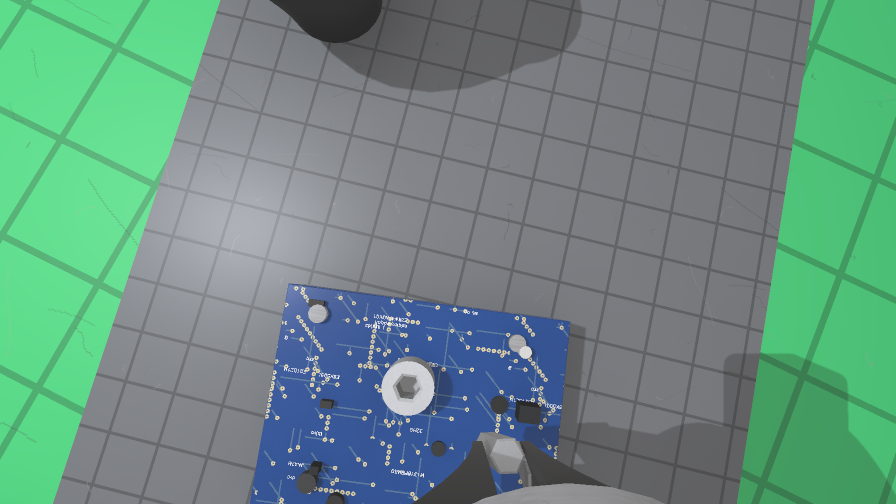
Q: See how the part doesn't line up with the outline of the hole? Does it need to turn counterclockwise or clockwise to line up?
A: clockwise
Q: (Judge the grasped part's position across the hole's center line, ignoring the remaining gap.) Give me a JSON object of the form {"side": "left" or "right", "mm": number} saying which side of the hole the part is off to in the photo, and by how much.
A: {"side": "right", "mm": 28}
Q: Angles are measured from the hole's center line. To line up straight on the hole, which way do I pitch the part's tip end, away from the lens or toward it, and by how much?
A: Toward the lens, 16°
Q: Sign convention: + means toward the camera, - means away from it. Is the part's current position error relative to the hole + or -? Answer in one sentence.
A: The error is -.
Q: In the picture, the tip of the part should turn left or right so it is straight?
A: right
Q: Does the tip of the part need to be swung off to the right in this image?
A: Yes.
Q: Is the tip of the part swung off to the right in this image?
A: No.
